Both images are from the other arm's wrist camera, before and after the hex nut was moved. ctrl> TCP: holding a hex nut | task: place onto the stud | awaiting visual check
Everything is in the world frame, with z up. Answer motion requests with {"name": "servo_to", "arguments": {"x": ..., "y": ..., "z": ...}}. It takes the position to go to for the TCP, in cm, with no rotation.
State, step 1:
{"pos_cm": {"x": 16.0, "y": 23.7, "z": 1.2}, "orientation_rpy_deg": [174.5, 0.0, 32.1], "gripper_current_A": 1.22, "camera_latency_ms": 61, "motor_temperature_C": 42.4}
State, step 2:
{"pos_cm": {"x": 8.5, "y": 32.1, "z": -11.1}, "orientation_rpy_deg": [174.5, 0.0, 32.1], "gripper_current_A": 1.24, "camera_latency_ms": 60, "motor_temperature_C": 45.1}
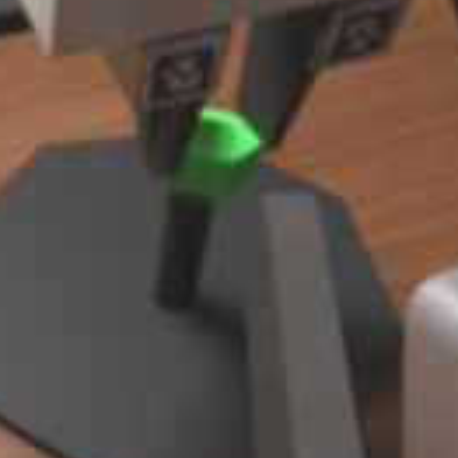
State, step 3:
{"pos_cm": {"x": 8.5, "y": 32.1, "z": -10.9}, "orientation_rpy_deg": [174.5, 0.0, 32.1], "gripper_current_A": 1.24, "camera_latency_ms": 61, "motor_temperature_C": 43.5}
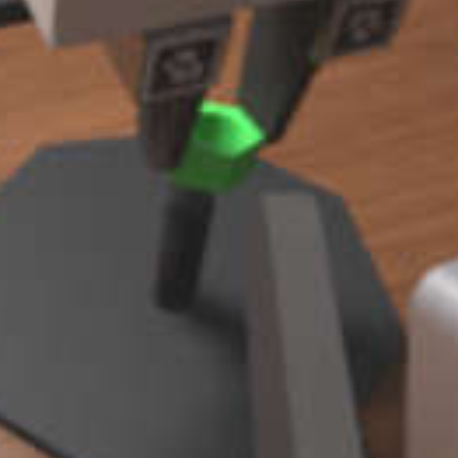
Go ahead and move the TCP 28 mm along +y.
{"name": "servo_to", "arguments": {"x": 8.5, "y": 34.9, "z": -10.9}}
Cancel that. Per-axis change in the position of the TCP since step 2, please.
{"x": 0.0, "y": 0.0, "z": 0.2}
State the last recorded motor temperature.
43.5 C
